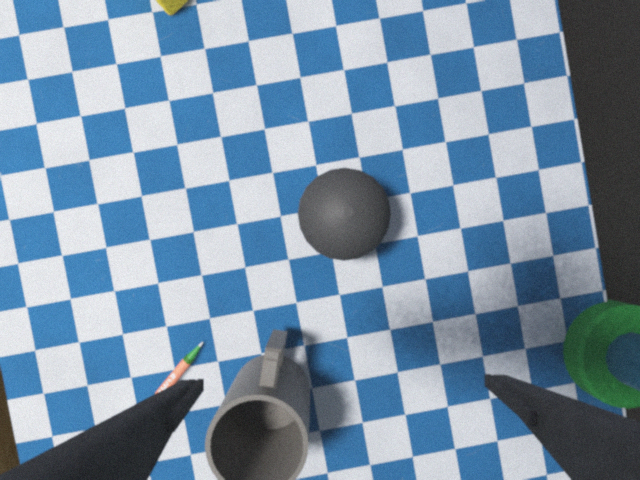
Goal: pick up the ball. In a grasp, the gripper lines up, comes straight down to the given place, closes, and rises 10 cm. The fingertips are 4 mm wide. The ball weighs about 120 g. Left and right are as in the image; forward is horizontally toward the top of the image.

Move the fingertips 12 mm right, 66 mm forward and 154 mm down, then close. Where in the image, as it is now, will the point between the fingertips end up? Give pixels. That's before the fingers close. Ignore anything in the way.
[343, 215]

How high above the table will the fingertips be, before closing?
39 mm

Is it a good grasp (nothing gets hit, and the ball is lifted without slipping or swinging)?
Yes
